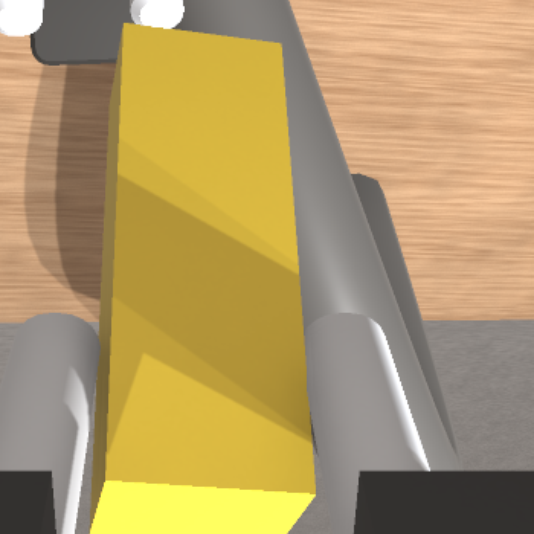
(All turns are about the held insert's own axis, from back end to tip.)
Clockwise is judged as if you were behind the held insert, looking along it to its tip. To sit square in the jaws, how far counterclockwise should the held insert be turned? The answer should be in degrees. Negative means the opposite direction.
10

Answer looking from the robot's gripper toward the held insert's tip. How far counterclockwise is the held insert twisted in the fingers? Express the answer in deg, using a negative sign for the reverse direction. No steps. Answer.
-10

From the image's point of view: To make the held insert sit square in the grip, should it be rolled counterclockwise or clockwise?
counterclockwise

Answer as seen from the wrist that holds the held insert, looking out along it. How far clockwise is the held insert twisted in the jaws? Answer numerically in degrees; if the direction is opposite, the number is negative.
10
